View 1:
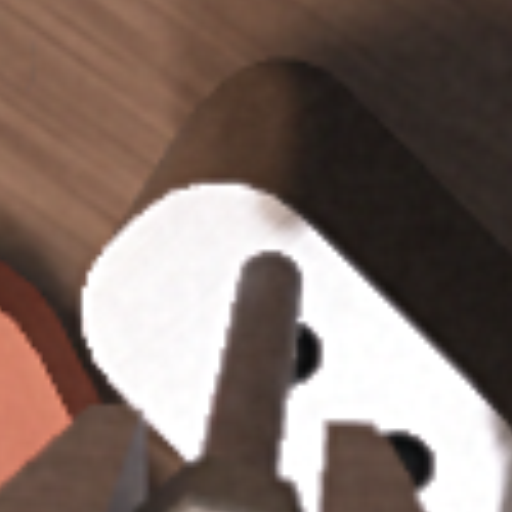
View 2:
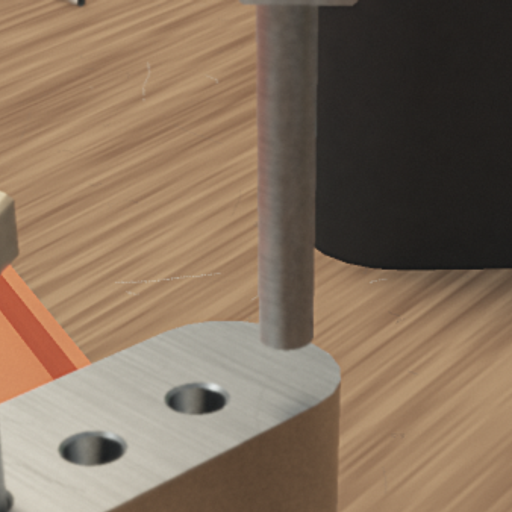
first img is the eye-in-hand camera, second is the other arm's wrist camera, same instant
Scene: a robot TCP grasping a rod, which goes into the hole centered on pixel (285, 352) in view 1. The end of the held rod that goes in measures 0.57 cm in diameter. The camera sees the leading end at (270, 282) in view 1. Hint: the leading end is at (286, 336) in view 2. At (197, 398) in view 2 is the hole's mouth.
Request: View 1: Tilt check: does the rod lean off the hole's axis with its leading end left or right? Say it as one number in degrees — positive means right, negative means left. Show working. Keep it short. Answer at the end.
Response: Leading end at (270, 282)
30 mm back along its center line: (242, 445)
If it were straight, that would be at (214, 442)
The difference has a component of 27.4 px right
At about 14.68 px/mm, that's 27.4 / 14.68 = 1.9 mm
Its tail end leans asin(1.9 / 30) = 4° that way, so its leading end points left
Answer: -4
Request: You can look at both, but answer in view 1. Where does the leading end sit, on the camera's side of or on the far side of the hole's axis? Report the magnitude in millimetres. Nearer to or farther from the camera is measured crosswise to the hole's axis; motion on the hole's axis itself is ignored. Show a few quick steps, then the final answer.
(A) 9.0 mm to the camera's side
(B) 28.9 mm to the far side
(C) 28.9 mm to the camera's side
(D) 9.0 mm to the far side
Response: View 1: leading end at (270, 282), hole at (285, 352)
View 2: leading end at (286, 336), hole at (197, 398)
Let g be the gap along the axis, d the offset away from view 1's camera, and s the offset to the right in view 1
s ≈ -3.1 mm
In view 1 it looks -5.2 mm out along the axis: 0.42 g + 0.91 d + 0.02 s = -5.2
In view 2 it looks 6.3 mm out along the axis: 0.87 g + 0.16 d - 0.46 s = 6.3
Solving: g = 7.3 mm, d = -9.0 mm
Answer: A
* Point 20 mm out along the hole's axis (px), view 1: (255, 454)
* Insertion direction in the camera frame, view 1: [0.11, -0.27, 0.96]
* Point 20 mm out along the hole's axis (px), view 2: (192, 223)
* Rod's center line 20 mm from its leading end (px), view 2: (286, 157)
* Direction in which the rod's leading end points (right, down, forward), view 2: [0.00, 0.78, 0.63]
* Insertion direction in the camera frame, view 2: [-0.01, 0.82, 0.58]
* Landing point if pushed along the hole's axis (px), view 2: (285, 396)
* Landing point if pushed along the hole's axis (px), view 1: (281, 252)
